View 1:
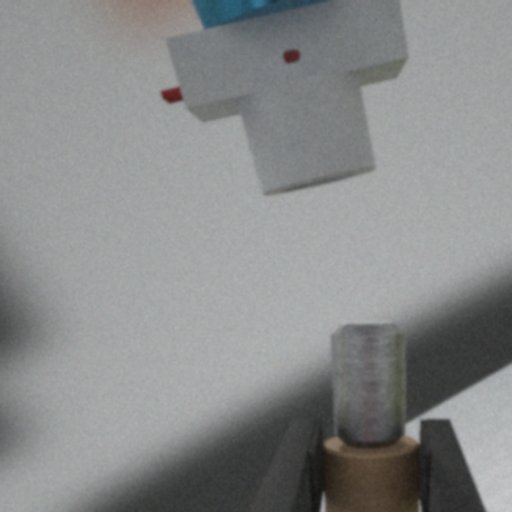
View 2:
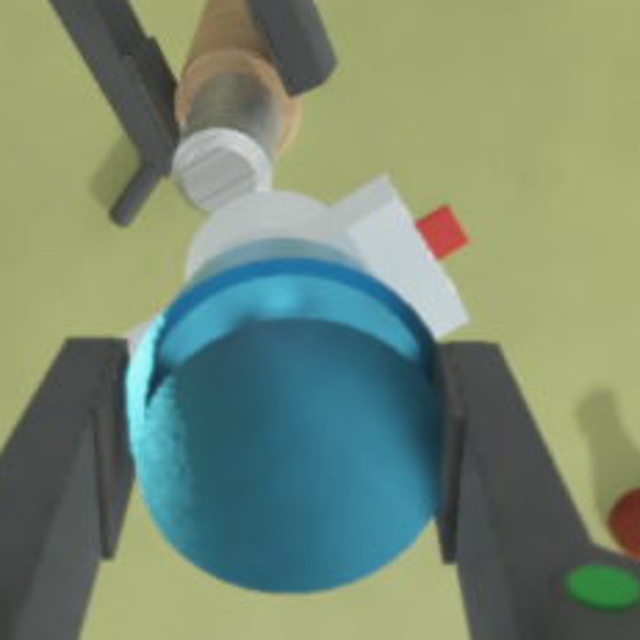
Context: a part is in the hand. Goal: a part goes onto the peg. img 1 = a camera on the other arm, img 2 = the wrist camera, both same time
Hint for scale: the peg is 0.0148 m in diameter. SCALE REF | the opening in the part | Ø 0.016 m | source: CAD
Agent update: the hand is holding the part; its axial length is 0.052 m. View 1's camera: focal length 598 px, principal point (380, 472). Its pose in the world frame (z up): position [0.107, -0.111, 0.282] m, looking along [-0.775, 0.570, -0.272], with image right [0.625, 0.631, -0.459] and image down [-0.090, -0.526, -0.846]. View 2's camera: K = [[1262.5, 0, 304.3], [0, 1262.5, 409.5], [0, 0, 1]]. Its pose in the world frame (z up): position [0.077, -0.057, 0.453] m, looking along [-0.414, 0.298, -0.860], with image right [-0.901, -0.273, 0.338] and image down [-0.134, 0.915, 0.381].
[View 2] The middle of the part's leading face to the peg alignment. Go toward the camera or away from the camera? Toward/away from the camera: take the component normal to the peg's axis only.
Away
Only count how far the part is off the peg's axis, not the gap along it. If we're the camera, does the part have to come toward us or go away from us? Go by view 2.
away from us
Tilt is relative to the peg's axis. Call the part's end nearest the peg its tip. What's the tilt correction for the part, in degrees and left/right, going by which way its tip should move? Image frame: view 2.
4° right
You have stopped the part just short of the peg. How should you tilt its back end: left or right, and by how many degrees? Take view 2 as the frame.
Left, 4°
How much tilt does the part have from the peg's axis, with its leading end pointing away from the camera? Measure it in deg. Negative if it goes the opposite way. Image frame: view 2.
12
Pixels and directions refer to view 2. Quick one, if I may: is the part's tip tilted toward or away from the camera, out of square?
Away
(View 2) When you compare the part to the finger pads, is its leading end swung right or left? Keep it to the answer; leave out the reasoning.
Left
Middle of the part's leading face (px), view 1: (319, 182)
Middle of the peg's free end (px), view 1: (367, 322)
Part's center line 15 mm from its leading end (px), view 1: (299, 93)
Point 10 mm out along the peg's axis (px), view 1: (366, 269)
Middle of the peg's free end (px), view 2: (220, 181)
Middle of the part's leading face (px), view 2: (273, 274)
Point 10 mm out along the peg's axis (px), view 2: (212, 214)
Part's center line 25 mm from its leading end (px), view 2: (282, 350)
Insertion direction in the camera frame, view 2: [0.05, -0.60, 0.80]
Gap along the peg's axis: 26.2 mm
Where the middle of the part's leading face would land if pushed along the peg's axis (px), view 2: (286, 181)
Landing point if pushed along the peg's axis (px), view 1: (325, 322)
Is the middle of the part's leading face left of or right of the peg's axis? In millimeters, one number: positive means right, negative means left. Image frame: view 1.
-8.5
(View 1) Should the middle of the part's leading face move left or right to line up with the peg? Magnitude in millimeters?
8.5 mm right
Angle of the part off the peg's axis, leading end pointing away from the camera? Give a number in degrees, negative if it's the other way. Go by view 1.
7
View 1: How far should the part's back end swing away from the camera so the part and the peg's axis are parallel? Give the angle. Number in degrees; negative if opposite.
7
